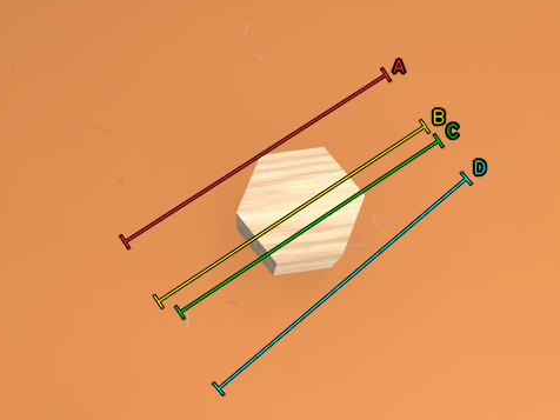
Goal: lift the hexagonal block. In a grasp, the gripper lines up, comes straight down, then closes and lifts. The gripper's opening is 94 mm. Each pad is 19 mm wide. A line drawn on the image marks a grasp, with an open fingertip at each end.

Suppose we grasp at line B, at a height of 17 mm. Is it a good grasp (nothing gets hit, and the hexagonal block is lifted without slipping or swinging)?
Yes
